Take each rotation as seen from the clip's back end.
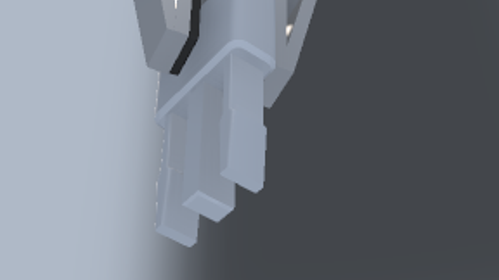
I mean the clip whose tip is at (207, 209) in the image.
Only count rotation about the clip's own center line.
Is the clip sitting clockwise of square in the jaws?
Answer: No
